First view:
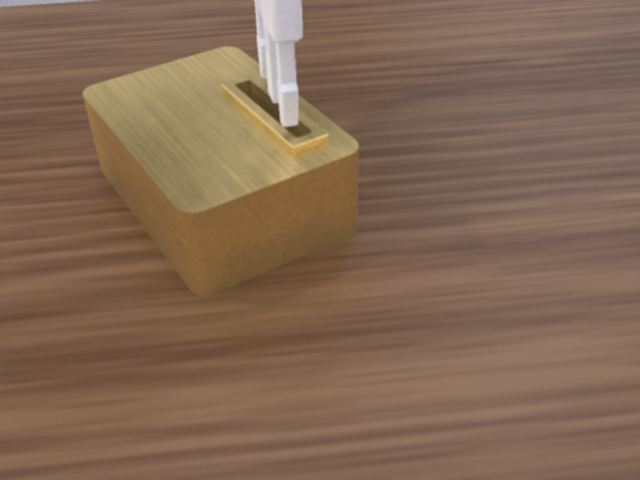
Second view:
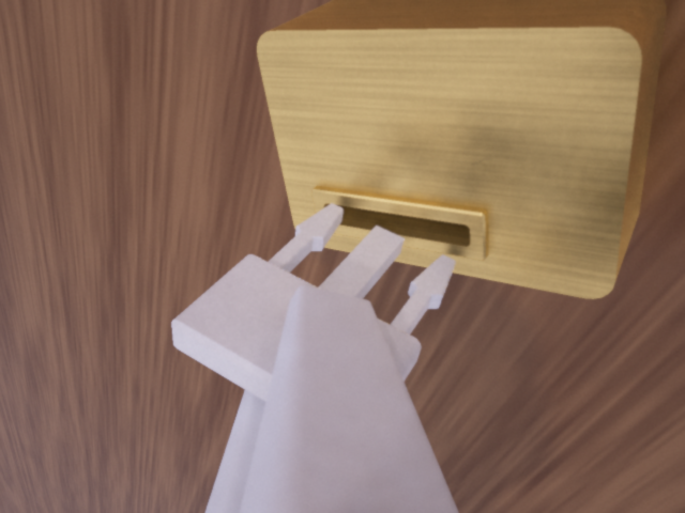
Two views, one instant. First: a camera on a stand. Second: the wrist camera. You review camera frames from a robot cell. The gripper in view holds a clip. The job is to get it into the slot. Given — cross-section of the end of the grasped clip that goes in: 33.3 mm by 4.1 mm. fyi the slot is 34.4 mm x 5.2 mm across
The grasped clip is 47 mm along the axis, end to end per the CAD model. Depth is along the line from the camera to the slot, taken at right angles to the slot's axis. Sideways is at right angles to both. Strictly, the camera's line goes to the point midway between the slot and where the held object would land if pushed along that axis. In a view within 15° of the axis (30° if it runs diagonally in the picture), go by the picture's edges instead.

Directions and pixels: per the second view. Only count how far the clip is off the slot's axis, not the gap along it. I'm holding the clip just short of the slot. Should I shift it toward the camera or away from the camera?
I should shift it toward the camera.
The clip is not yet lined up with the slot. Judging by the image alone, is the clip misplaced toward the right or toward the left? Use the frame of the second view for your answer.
Toward the right
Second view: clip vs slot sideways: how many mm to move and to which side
1 mm, left
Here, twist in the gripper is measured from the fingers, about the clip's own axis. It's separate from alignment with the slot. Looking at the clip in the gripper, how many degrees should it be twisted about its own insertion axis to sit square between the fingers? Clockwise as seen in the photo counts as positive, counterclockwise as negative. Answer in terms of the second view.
18°
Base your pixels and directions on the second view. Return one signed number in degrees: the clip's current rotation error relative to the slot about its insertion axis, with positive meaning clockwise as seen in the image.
18
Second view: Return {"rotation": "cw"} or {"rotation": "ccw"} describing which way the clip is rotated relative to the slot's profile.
{"rotation": "cw"}
